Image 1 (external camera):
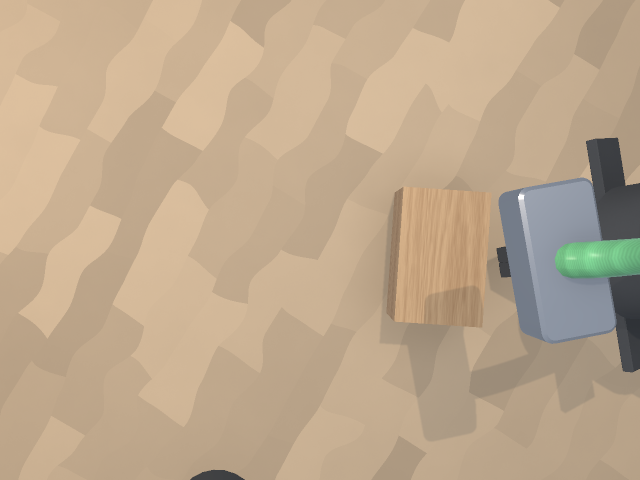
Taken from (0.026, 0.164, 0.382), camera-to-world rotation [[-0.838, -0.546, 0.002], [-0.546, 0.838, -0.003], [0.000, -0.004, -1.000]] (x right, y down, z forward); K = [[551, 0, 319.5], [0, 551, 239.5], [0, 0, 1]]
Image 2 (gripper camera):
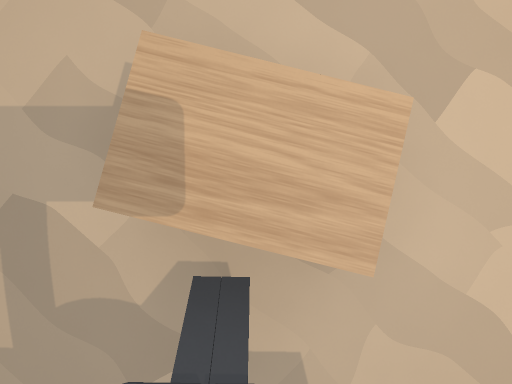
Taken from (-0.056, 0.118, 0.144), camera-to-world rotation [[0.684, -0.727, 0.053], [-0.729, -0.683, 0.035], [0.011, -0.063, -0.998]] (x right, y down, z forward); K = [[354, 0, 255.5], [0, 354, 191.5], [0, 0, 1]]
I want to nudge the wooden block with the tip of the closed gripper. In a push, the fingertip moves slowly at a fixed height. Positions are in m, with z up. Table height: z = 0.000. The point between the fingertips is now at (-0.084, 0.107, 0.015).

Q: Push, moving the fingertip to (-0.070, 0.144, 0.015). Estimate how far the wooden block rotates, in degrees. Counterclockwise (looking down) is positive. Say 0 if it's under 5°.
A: -22

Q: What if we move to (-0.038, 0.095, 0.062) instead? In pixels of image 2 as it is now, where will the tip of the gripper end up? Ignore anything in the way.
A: (377, 224)

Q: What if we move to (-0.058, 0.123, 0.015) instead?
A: (239, 206)
